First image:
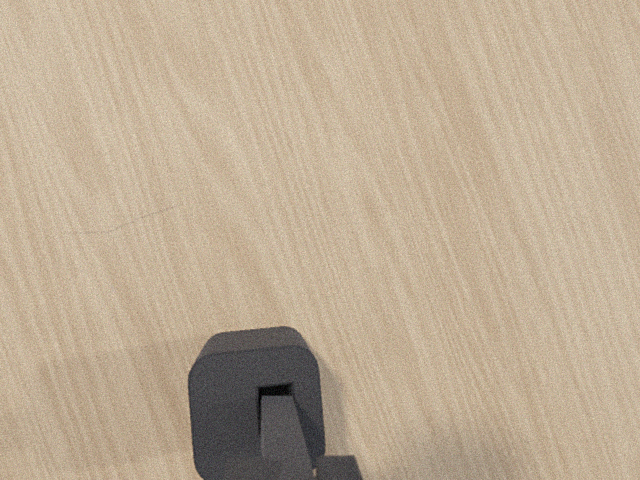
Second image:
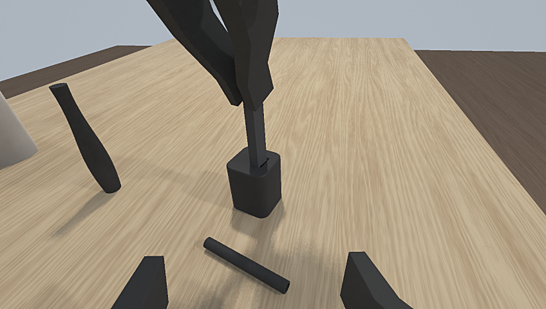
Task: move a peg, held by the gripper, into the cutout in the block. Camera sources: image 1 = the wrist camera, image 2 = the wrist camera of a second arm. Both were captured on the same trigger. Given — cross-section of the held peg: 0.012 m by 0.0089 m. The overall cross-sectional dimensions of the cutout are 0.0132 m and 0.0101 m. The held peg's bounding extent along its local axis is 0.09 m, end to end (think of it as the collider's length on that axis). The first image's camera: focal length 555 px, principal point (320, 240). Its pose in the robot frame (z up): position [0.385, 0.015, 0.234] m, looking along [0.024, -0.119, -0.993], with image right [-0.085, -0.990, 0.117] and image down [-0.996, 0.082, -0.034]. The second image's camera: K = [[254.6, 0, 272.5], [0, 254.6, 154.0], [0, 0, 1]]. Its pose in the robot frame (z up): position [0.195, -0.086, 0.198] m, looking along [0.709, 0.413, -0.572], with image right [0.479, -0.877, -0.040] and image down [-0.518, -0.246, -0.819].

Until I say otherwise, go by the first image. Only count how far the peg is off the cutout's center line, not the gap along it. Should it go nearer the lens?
Yes
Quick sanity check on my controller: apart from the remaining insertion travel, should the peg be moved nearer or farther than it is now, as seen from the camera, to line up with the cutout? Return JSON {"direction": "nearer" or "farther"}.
{"direction": "nearer"}
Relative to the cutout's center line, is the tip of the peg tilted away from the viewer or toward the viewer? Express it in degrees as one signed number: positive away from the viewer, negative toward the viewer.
0
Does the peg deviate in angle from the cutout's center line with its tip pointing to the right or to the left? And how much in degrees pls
0°
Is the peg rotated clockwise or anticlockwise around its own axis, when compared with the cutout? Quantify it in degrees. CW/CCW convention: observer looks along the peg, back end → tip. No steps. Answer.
6° clockwise
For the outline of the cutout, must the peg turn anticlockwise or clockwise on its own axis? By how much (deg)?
6° anticlockwise
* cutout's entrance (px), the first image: (276, 408)
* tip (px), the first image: (276, 416)
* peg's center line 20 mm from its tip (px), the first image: (279, 438)
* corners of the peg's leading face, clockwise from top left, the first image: (261, 396), (292, 396), (291, 437), (260, 438)
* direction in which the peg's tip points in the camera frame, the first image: [-0.12, 0.03, 0.99]
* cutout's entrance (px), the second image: (260, 161)
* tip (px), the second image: (258, 162)
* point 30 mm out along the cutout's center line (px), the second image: (257, 130)
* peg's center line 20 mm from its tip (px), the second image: (256, 142)
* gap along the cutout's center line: 0.1 mm
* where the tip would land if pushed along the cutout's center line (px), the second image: (258, 162)
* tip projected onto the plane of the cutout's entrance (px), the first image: (276, 416)
